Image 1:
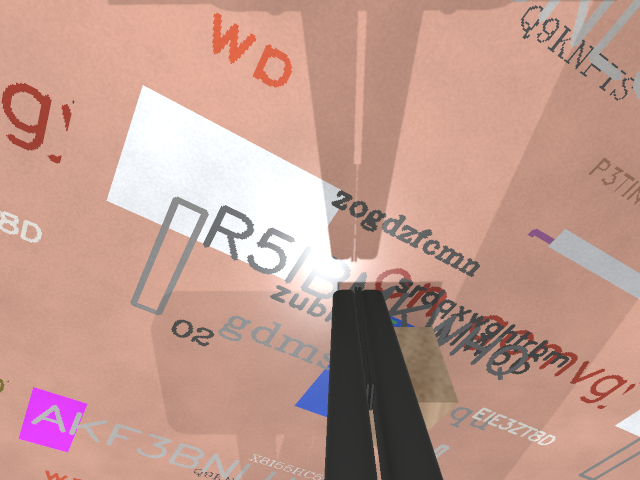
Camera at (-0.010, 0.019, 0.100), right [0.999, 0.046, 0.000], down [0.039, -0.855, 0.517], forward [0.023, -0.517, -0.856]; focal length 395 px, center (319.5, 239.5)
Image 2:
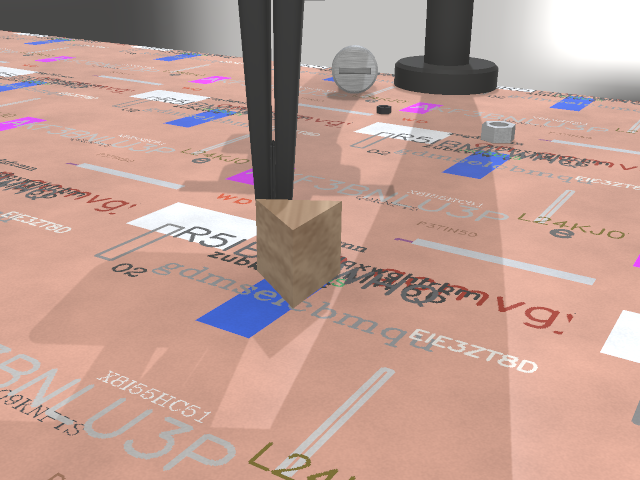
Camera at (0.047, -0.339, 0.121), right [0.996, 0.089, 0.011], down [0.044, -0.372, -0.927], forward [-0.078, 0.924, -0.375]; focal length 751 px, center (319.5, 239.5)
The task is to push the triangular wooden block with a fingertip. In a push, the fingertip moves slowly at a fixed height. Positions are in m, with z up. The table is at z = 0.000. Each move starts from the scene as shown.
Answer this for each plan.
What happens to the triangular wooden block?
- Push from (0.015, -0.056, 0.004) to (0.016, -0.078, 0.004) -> It slides along with almost no turn.
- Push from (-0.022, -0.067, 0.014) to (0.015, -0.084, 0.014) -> It slides, and turns clockwise by about 30° (seen from above).
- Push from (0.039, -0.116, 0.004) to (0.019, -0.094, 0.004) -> It slides, and turns clockwise by about 35° (seen from above).
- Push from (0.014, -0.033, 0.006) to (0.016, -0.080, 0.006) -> It slides along with almost no turn.
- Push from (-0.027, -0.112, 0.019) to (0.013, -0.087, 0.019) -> It slides along with almost no turn.
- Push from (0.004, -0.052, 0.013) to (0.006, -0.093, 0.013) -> It slides, and turns counterclockwise by about 60° (seen from above).
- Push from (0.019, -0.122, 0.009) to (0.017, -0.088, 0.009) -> It slides along with almost no turn.
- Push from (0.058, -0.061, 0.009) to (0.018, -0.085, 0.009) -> It slides, and turns counterclockwise by about 30° (seen from above).
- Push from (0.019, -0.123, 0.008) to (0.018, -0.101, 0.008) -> It slides along with almost no turn.
